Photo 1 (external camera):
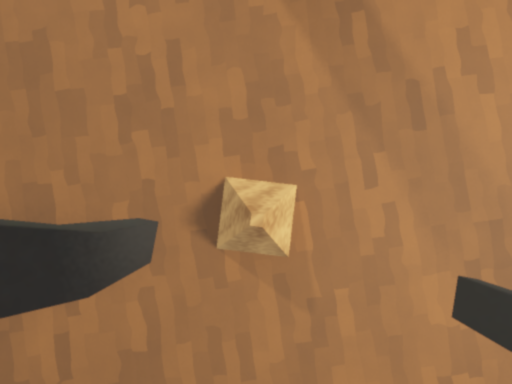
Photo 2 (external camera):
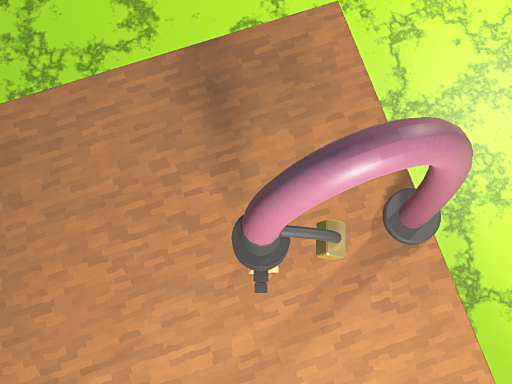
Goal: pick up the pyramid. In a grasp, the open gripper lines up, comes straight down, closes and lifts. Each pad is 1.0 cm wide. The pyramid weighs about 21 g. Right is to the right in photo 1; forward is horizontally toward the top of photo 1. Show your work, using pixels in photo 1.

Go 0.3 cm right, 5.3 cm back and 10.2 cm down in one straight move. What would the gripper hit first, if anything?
Path of the gripper's tip: (304, 269) to (281, 324)
Height above the table: 12.8 cm to 2.6 cm
Nothing is in the way.
Answer: Nothing
